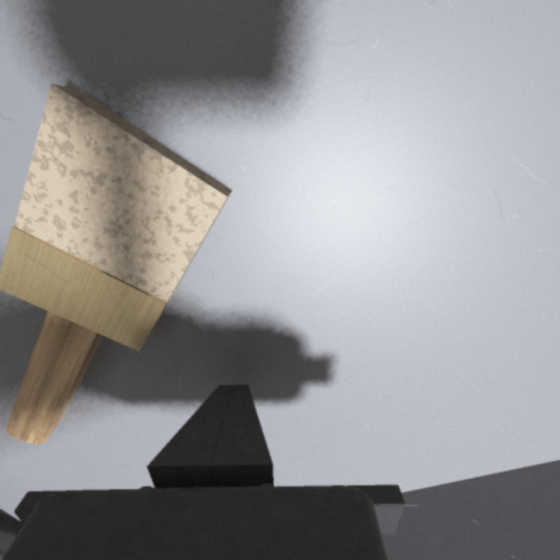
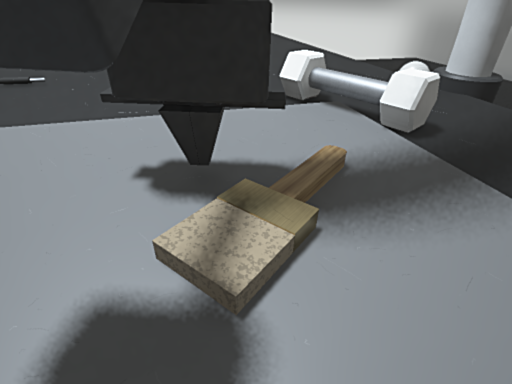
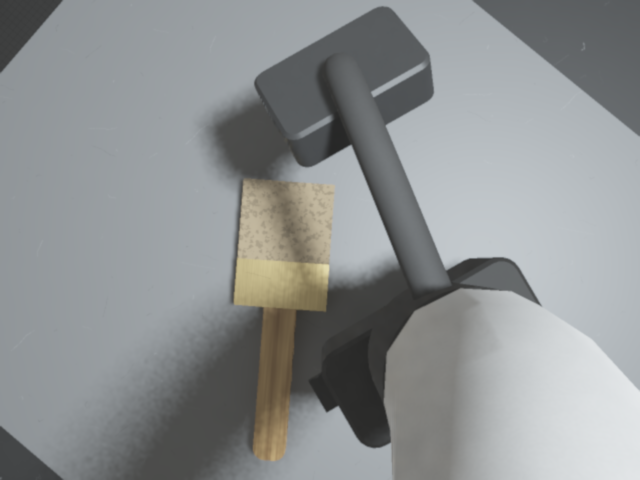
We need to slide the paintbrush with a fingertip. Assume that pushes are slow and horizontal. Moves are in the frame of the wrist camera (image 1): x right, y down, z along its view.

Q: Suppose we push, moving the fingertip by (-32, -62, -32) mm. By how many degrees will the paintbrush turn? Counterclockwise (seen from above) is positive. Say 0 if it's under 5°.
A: 20
